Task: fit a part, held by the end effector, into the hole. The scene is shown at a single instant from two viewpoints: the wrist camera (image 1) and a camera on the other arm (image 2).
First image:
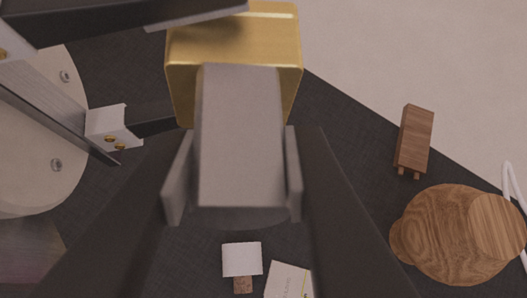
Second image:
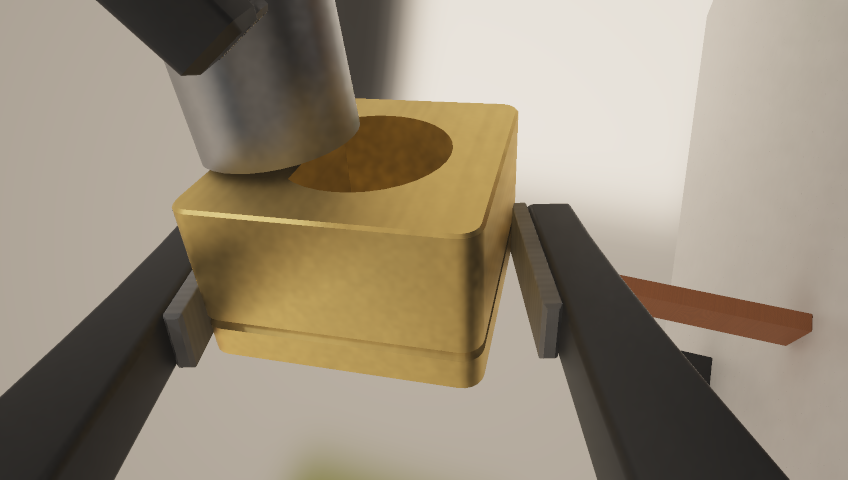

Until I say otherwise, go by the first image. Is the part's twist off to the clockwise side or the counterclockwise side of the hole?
clockwise

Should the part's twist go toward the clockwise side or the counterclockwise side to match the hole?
counterclockwise

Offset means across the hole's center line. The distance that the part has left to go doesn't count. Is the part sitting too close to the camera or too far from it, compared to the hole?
Too close

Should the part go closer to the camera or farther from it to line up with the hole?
Farther

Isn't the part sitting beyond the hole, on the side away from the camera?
No

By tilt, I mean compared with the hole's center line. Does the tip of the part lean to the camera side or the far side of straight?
It leans to the far side, by 4.9°.

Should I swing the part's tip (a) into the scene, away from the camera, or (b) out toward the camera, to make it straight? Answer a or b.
b

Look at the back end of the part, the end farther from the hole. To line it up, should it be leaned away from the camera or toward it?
Away

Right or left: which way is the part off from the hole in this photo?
It's off to the right.

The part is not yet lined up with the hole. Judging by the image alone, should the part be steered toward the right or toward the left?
Toward the left

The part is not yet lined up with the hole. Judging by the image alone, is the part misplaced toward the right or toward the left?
Toward the right
